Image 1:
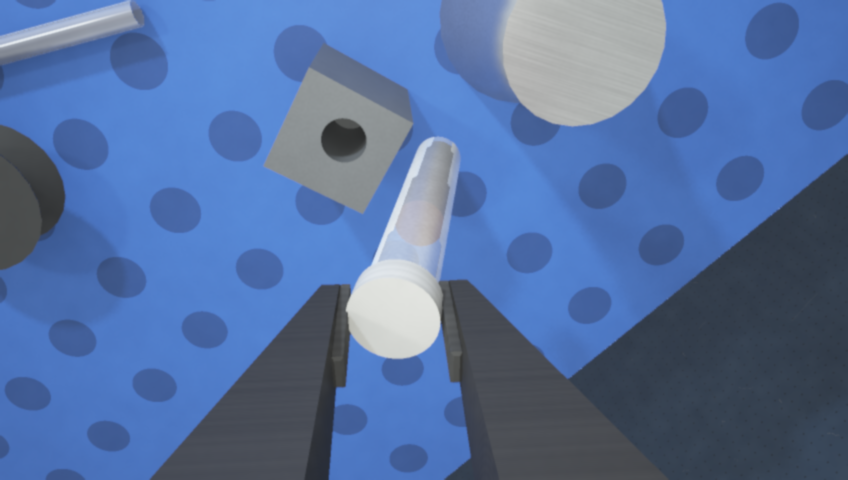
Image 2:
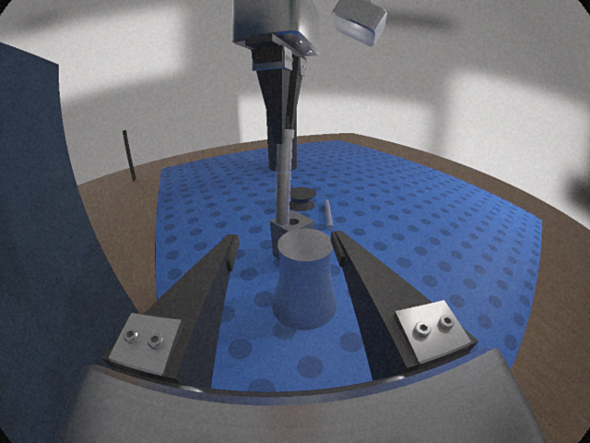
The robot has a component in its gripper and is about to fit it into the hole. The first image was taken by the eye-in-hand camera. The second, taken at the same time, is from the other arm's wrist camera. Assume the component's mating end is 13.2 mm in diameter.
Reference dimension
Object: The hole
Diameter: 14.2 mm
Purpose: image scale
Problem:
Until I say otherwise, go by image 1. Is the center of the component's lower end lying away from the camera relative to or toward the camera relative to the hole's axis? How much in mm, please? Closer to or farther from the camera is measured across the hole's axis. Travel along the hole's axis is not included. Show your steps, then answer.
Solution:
Image 1: tip at [438, 157], hole at [343, 140]
Image 2: tip at [281, 224], hole at [292, 221]
Let g be the gap along the axis, d the offset away from image 1's camera, and s the offset to the right in image 1
s ≈ 28.4 mm
In image 1 it looks -1.2 mm out along the axis: 0.29 g + 0.92 d - 0.24 s = -1.2
In image 2 it looks -2.3 mm out along the axis: 0.86 g + 0.15 d - 0.48 s = -2.3
Solving: g = 12.8 mm, d = 2.1 mm
Answer: Away, 2.1 mm
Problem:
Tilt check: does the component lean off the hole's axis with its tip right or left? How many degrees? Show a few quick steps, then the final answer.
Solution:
Tip at [438, 157]
50 mm back along its center line: [419, 226]
If it were straight, that would be at [456, 228]
The difference has a component of 37.6 px left
At about 4.5 px/mm, that's 37.6 / 4.5 = 8.4 mm
Its tail end leans asin(8.4 / 50) = 10° that way, so its tip points right
Answer: Right, 10 degrees
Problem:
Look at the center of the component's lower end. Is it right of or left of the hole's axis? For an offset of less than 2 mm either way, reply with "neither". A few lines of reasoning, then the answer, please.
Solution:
Tip at [438, 157], hole at [343, 140]
Gap along the axis ≈ 12.8 mm
Pushed straight in, it lands at [435, 144]
Its miss has a component of 91.0 px right
Scale that way ≈ 3.2 px/mm
Offset = 91.0 / 3.2 = 28.4 mm
Answer: Right
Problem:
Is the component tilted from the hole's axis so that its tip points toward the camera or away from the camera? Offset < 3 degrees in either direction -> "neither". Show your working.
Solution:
If it were straight, the component would be seen about 19° from end-on
It's seen about 18° from end-on
Its tail end leans 19 - 18 = 1° toward the camera, so its tip points away from the camera
Answer: neither
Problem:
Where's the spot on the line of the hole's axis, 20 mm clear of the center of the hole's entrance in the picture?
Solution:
[339, 161]
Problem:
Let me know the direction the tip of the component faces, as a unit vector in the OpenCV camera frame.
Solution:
[0.11, -0.44, 0.89]
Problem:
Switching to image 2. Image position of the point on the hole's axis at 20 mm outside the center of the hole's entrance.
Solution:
[292, 205]
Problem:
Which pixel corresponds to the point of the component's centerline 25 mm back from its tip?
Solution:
[282, 199]
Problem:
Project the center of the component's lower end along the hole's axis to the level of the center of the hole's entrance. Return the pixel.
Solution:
[282, 235]
